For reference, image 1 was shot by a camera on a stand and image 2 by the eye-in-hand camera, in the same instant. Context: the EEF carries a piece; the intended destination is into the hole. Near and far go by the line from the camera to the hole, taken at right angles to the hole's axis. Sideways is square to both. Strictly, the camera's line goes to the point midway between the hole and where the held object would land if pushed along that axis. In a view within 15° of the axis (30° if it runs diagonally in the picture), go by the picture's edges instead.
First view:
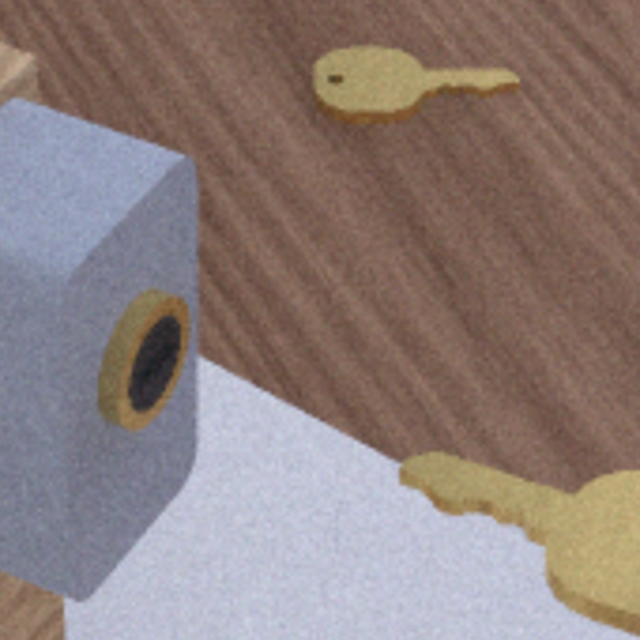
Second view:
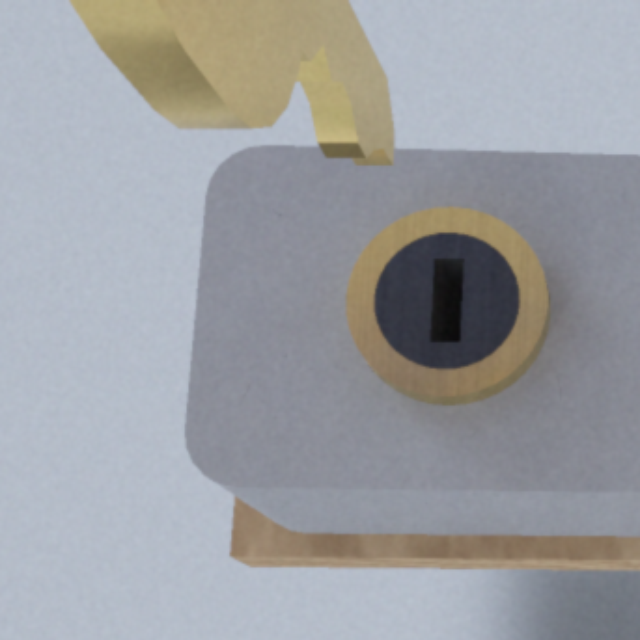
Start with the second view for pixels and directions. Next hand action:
Swing the piece's rear end 2.6° right, pivoting on its tip. Shift the piece 1.9 mm to the far side. Then guide it straight in.
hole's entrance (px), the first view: [155, 364]
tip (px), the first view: [403, 470]
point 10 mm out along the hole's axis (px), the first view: [216, 387]
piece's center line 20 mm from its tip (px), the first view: [536, 514]
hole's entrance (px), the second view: [447, 300]
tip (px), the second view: [375, 149]
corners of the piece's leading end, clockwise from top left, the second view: [358, 133], [394, 133], [393, 165], [356, 165]
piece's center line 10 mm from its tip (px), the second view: [339, 86]
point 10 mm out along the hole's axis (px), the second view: [431, 266]
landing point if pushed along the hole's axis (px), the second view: [452, 317]
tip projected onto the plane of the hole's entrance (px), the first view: [148, 374]
